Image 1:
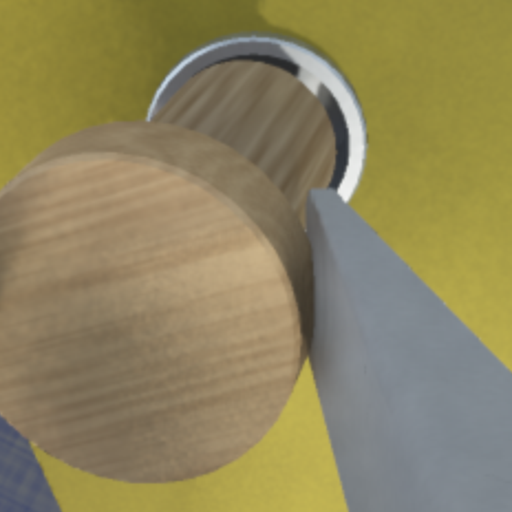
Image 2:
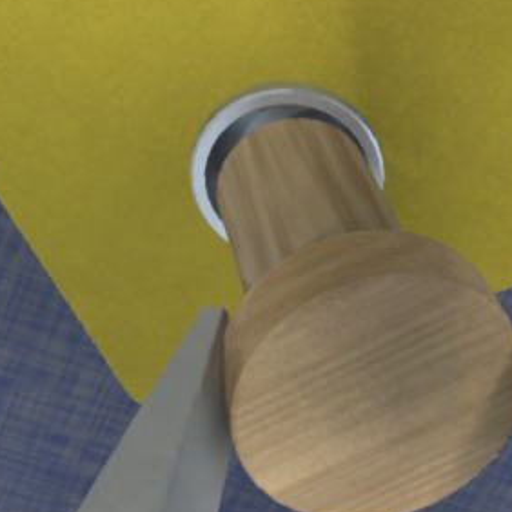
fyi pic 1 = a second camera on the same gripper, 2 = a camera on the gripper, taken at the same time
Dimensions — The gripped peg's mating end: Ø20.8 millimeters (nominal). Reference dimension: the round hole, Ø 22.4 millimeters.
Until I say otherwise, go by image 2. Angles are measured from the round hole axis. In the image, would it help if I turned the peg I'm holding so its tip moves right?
Yes

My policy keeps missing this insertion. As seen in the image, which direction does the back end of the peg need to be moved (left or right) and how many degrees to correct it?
Left, 9 degrees

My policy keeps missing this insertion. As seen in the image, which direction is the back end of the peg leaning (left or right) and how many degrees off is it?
Right, 9 degrees

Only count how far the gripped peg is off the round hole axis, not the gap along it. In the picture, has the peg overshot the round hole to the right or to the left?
It has overshot to the right.

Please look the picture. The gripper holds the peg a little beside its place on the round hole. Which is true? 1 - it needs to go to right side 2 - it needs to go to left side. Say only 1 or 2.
2

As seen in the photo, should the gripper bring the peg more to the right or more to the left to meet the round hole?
It should bring it more to the left.
